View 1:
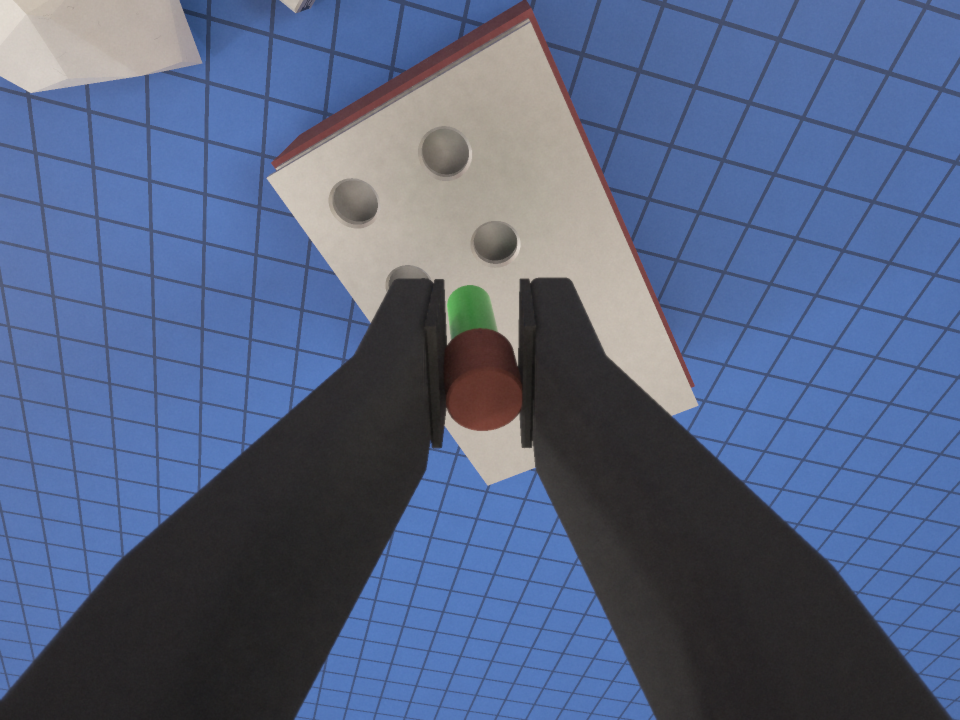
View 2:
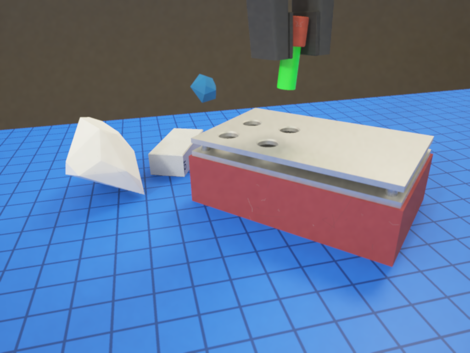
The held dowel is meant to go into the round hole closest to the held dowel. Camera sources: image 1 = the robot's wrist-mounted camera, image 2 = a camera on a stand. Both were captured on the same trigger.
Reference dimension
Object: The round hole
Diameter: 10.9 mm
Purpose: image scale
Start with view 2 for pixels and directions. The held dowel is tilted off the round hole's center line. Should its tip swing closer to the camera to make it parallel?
no
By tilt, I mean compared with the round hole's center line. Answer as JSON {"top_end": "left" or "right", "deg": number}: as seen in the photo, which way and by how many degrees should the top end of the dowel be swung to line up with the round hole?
{"top_end": "left", "deg": 5}
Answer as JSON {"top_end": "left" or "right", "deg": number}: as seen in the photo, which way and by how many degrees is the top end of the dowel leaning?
{"top_end": "right", "deg": 5}
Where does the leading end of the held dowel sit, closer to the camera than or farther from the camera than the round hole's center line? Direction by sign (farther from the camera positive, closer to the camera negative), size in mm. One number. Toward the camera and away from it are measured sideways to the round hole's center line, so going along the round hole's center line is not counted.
-6
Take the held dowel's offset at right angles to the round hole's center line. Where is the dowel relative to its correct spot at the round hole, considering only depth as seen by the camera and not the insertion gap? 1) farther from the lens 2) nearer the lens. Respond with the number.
2
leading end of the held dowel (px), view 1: (469, 305)
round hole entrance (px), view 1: (495, 244)
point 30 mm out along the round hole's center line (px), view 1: (496, 301)
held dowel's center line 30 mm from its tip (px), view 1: (482, 384)
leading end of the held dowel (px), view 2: (286, 88)
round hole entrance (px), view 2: (289, 129)
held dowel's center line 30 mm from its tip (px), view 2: (293, 27)
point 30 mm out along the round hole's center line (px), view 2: (291, 75)
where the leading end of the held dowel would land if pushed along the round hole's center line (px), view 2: (284, 133)
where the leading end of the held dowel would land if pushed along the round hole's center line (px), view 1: (472, 257)
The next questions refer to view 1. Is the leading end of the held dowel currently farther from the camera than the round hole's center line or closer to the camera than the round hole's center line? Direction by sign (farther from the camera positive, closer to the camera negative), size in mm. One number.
4
